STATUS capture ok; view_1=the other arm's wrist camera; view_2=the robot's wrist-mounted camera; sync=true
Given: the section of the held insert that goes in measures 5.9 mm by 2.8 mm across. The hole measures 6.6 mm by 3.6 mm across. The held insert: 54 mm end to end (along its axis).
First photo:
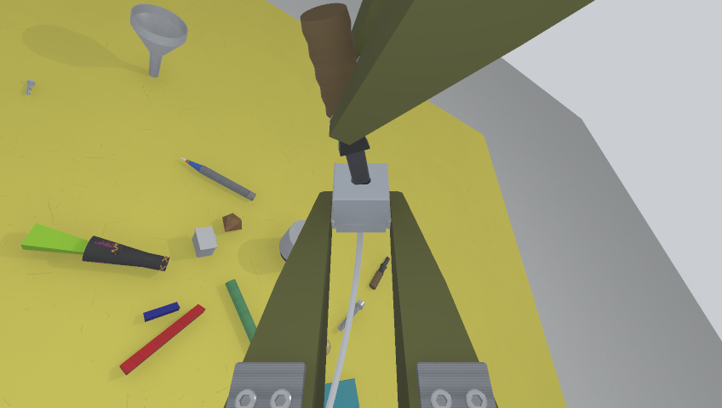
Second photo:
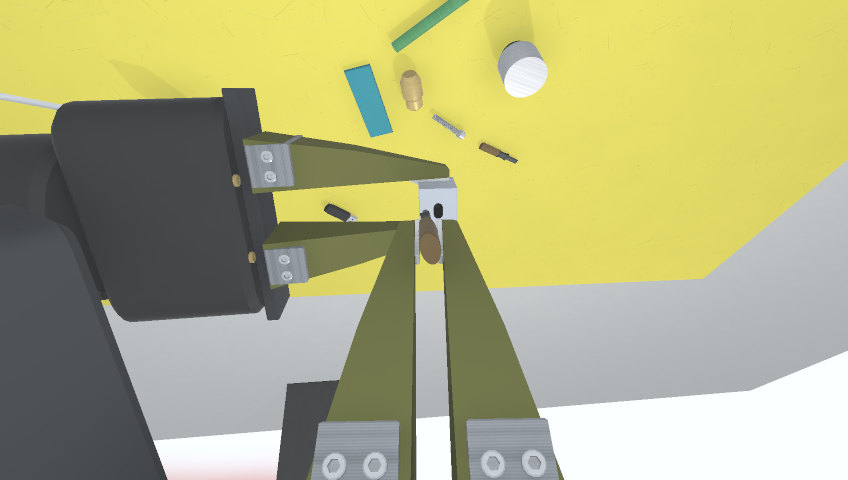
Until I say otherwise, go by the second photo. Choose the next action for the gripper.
Tilt the held insert's rear end 8° away from the camera, pivoting on its leading end. Roll it 13° clockwise, as seen from its rear end. Move the held insert 5.3 mm right. Then push it straight in.

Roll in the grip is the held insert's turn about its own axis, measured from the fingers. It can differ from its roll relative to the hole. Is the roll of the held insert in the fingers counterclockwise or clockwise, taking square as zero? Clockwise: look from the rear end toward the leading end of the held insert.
Counterclockwise
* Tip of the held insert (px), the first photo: [361, 180]
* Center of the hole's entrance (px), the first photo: [361, 180]
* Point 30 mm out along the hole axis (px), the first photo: [361, 114]
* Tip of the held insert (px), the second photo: [426, 216]
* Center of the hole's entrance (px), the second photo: [438, 211]
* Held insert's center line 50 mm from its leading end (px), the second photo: [429, 245]
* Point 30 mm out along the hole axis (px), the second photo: [442, 235]
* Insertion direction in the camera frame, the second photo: [-0.02, -0.36, 0.93]
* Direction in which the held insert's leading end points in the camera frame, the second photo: [-0.01, -0.23, 0.97]
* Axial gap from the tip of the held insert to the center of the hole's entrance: 6.5 mm
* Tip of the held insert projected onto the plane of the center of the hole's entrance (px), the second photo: [426, 211]
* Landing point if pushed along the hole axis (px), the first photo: [361, 192]
